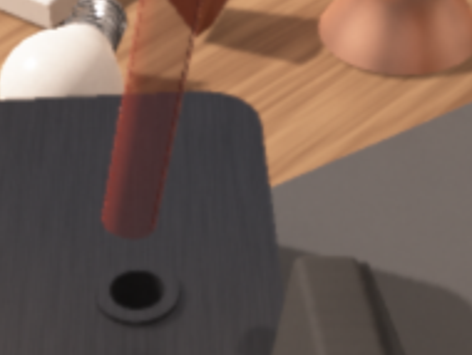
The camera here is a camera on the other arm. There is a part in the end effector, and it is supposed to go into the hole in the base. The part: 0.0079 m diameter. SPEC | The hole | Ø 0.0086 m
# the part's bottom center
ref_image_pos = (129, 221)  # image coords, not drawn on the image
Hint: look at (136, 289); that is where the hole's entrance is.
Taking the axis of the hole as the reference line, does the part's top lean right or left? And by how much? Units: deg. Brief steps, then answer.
Bottom at (129, 221)
30 mm back along its center line: (162, 45)
If it were straight, that would be at (117, 50)
The difference has a component of 44.7 px right
At about 7.81 px/mm, that's 44.7 / 7.81 = 5.7 mm
Its top leans asin(5.7 / 30) = 11° that way, so its bottom points left
Answer: right, 11°

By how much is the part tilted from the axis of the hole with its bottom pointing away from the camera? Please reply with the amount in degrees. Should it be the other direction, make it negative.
-2

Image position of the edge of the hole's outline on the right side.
(164, 288)

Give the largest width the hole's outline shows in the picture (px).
56 px

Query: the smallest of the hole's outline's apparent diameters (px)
40 px

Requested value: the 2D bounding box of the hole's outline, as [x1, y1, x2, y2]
[109, 270, 164, 310]

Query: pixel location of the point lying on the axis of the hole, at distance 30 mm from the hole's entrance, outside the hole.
(127, 138)

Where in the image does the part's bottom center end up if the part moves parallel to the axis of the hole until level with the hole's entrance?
(133, 295)
